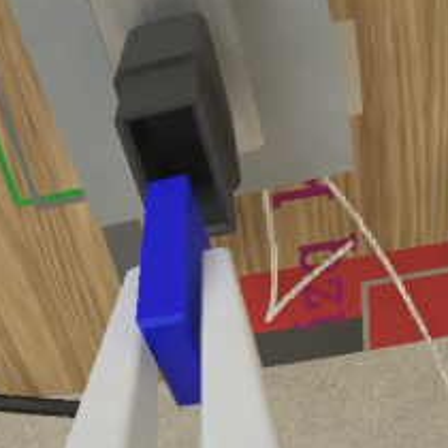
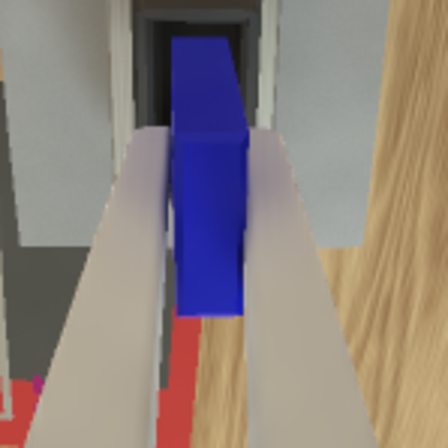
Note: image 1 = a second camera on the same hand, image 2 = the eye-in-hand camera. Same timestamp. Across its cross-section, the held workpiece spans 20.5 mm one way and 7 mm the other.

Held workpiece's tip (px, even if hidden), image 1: [183, 221]
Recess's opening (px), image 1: [178, 177]
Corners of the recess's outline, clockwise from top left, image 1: [127, 125], [191, 108], [225, 225], [166, 238]
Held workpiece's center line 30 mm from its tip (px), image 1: [181, 353]
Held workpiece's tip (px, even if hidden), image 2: [198, 112]
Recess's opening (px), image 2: [196, 109]
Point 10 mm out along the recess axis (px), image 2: [196, 144]
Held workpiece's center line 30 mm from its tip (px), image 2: [209, 220]
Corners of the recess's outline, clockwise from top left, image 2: [152, 24], [242, 24], [236, 187], [154, 187]
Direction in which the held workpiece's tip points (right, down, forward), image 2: [-0.06, -0.37, 0.93]
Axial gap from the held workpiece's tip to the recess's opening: 8.9 mm
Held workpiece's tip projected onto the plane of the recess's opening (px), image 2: [197, 82]
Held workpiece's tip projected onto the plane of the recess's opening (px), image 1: [183, 195]
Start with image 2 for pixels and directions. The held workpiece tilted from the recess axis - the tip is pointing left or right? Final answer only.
Left
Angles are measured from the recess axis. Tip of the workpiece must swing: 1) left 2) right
2
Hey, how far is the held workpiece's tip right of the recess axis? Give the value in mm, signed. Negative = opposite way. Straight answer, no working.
0.2
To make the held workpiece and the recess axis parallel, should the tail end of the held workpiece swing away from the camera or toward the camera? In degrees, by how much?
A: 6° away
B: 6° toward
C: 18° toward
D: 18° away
A
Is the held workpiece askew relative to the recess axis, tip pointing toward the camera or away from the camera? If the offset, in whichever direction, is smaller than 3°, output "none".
Away
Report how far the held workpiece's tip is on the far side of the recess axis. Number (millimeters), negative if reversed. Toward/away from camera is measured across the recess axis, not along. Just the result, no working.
-4.1
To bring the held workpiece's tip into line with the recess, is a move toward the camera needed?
No
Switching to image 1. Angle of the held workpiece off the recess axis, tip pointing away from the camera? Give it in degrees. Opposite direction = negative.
-6
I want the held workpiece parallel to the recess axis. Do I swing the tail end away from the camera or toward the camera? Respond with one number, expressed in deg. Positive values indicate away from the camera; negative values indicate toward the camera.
-6
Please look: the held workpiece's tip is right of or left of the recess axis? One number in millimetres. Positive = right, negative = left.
1.0
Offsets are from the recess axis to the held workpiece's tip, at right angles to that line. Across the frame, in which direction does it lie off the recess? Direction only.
right
